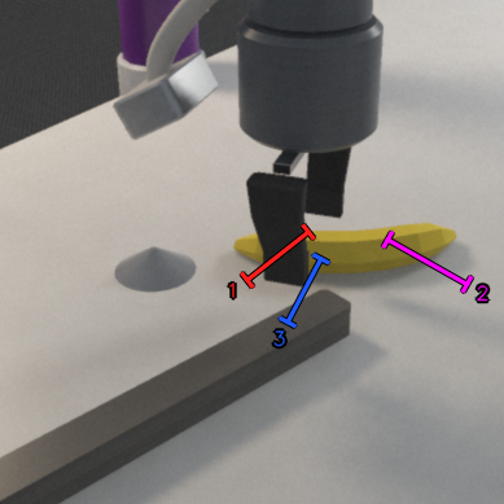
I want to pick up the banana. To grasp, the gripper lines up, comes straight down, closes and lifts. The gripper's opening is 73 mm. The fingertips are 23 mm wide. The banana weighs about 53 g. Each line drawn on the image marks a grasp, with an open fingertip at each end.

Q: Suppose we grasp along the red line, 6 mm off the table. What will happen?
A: It's held firmly, and lifts cleanly.
